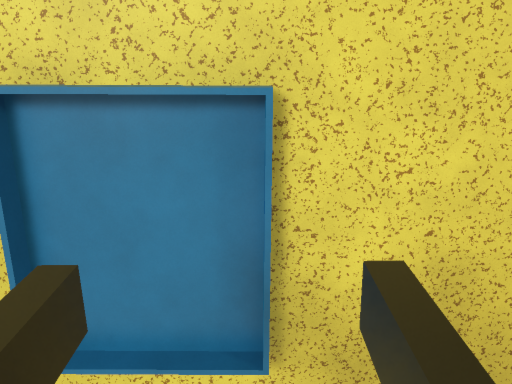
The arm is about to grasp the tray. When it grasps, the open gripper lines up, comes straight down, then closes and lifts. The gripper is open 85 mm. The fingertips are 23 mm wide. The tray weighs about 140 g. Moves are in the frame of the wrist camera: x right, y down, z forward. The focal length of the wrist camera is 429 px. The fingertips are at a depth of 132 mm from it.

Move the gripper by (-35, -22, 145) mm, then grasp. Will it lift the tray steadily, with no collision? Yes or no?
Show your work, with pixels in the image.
Open fingertips: (120, 207) and (251, 205)
Their height above the table: 7 mm
Way in: a finger hits the tray at (264, 196).
Answer: No
